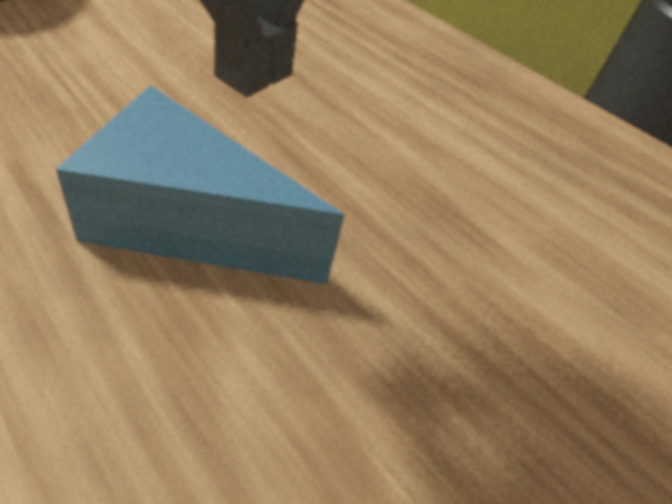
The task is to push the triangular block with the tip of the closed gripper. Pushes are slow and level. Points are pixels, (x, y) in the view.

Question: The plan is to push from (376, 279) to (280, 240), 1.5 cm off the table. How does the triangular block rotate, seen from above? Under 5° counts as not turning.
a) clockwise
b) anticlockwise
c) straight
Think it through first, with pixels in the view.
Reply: In the view, it goes mostly left.
The center of mass is at (181, 189). Projected to the push's height, it's at (181, 198).
The push's line passes through the center of mass.
Pushing left, through the center of mass, slides it with almost no turn.
Answer: c
